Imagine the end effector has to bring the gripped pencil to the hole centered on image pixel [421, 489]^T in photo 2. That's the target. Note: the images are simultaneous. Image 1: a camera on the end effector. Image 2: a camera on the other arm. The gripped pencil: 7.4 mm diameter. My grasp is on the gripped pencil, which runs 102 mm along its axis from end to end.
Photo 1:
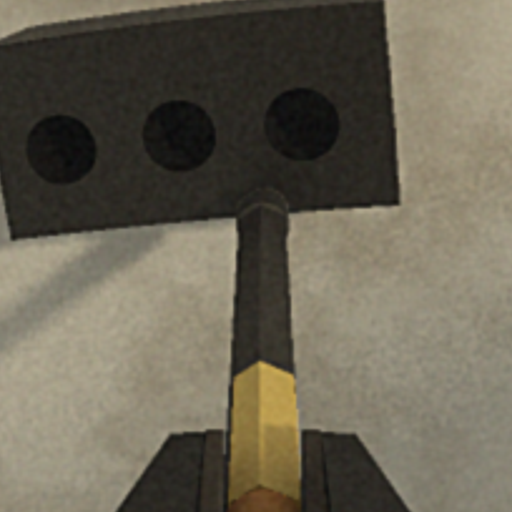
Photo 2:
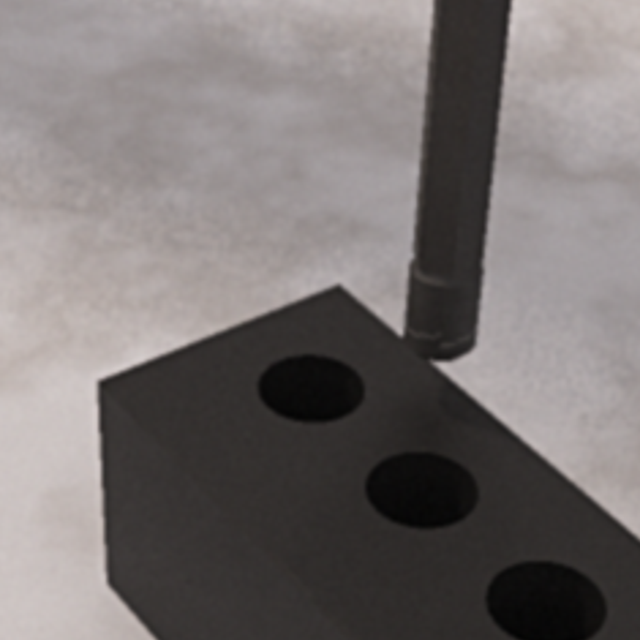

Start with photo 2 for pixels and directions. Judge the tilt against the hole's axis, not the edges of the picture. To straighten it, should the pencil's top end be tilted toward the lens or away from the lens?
Toward the lens, 6 degrees.

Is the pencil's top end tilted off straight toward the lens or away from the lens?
Away from the lens, 6 degrees.

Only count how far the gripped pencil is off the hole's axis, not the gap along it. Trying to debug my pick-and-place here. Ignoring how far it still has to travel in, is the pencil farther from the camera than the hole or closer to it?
Farther

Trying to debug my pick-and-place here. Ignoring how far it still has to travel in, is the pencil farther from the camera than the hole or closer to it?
Farther

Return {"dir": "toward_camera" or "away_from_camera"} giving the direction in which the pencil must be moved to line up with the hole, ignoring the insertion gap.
{"dir": "toward_camera"}
